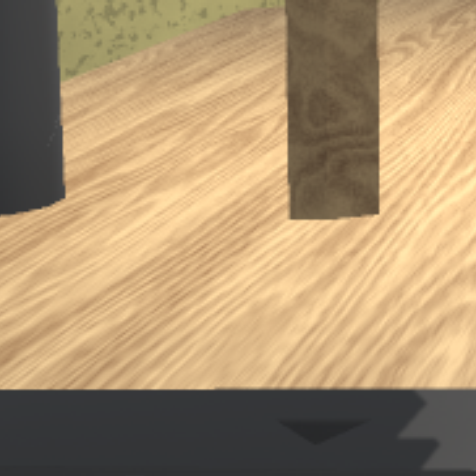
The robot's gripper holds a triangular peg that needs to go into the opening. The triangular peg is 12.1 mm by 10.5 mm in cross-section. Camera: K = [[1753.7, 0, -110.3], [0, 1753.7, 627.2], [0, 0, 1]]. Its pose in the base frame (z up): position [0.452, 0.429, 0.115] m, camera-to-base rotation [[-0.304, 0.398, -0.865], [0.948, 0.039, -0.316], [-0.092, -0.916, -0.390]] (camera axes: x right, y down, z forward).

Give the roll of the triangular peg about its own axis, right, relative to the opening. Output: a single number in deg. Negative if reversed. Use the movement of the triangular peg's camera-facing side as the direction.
1
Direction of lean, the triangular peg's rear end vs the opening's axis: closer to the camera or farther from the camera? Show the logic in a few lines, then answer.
If it were straight, the triangular peg would be seen about 79° from end-on
It's seen about 88° from end-on
Its rear end leans 88 - 79 = 9° farther from the camera, so its tip points closer to the camera
=> farther
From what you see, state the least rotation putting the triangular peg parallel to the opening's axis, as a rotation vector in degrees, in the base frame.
[-2, 9, 0]
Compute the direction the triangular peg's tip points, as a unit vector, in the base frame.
[0.15, 0.03, -0.99]
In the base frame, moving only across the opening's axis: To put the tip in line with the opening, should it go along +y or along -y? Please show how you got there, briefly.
Move right ≈ -1.4 mm, along [-0.09, 1.00, 0.00]
Move farther from the camera ≈ -2.0 mm, along [-1.00, -0.09, 0.00]
y: -1.4 × 1.0 + -2.0 × -0.09 = -1.2 mm
=> -y
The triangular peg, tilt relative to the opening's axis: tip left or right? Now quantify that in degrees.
right, 1°
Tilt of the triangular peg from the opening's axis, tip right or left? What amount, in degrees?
right, 1°
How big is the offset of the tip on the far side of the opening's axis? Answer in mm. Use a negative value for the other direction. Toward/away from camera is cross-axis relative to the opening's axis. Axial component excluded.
2.0
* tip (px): [331, 218]
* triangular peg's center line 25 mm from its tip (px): [329, 26]
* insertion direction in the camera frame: [0.09, 0.92, 0.39]
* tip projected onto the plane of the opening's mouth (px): [330, 423]
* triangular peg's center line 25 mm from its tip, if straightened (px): [332, 26]
